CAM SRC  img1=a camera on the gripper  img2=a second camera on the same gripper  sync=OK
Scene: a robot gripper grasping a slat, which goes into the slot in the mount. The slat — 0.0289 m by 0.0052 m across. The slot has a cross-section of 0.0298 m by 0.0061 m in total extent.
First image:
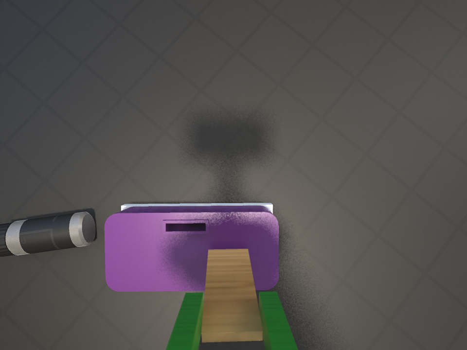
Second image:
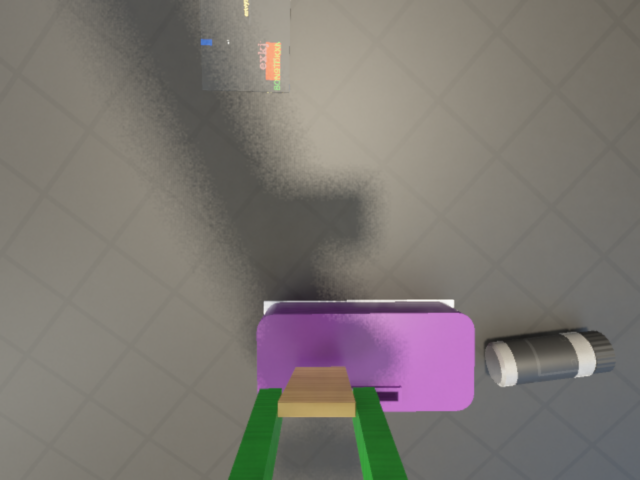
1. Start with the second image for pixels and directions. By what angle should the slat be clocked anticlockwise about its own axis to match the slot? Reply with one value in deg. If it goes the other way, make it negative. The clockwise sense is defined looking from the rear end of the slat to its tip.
0
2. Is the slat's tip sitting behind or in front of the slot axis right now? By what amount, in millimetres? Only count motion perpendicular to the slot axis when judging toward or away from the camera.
23.2 mm in front
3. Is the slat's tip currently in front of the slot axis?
Yes
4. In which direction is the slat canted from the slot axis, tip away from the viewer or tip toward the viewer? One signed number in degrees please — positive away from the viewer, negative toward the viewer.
12
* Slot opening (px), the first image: (185, 227)
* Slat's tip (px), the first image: (228, 252)
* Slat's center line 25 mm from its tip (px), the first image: (229, 270)
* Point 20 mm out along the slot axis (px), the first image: (181, 233)
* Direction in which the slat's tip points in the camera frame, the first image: [-0.04, -0.24, 0.97]
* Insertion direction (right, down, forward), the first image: [-0.01, -0.04, 1.00]
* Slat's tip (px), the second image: (320, 371)
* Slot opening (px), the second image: (373, 396)
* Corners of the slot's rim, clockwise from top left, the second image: (348, 391), (398, 391), (398, 401), (348, 401)
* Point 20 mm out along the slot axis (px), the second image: (379, 412)
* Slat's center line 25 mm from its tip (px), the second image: (319, 379)
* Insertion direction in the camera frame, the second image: [-0.01, -0.04, 1.00]
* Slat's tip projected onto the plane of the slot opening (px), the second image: (320, 368)
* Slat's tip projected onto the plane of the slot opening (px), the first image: (228, 250)
